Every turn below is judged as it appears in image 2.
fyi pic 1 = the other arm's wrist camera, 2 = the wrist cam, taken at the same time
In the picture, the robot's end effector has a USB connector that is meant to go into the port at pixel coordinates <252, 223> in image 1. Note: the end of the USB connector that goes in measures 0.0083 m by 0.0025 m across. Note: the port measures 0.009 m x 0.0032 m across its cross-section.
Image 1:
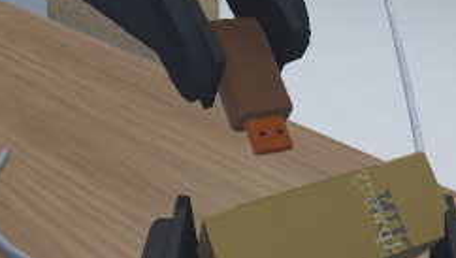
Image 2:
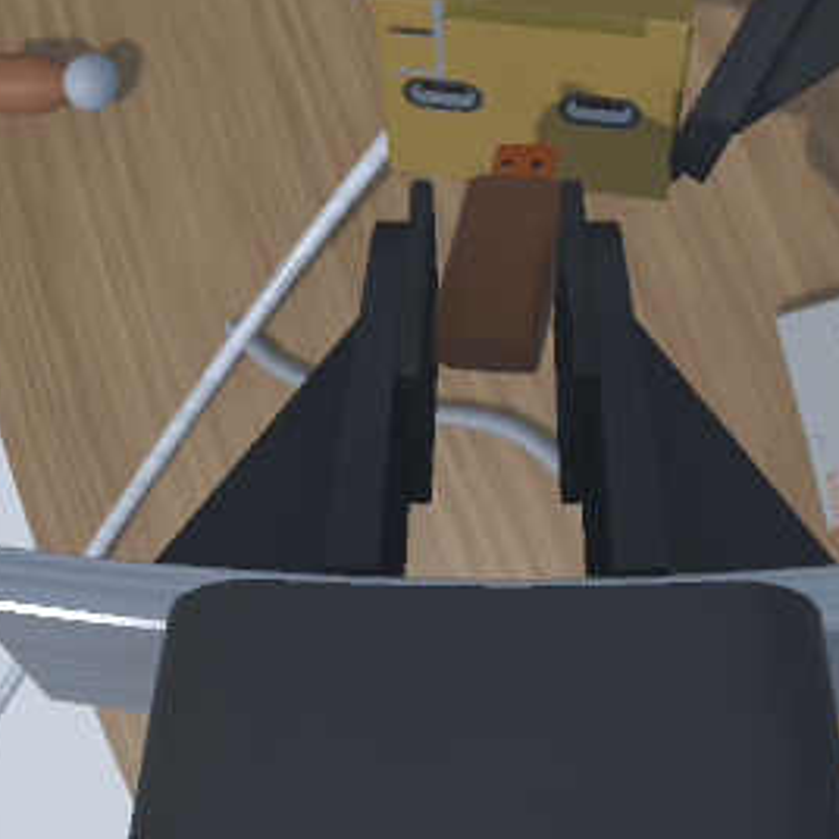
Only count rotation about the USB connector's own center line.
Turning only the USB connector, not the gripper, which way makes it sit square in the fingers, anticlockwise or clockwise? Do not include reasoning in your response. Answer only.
clockwise
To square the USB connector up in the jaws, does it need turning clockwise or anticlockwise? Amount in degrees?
clockwise, 11.6°
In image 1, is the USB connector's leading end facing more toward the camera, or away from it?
toward
